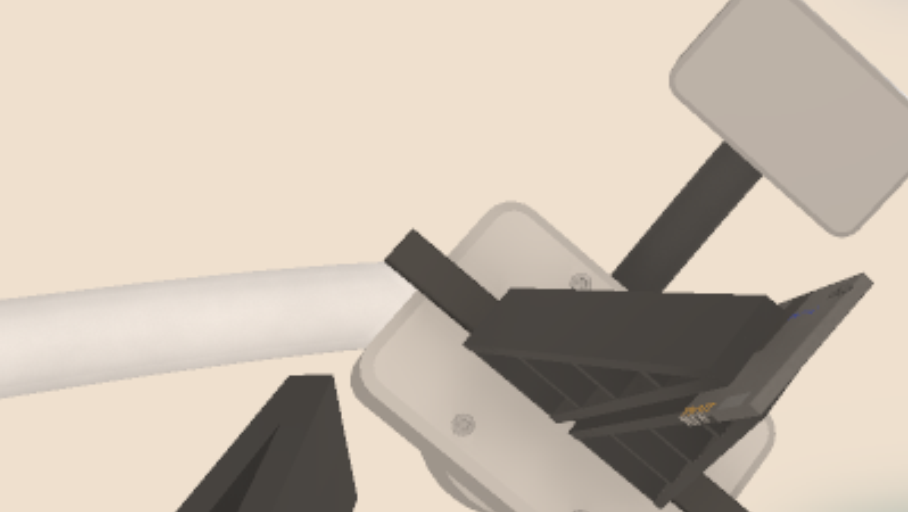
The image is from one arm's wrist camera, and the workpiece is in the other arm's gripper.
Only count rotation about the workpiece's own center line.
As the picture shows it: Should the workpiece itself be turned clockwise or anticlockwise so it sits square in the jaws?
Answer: anticlockwise
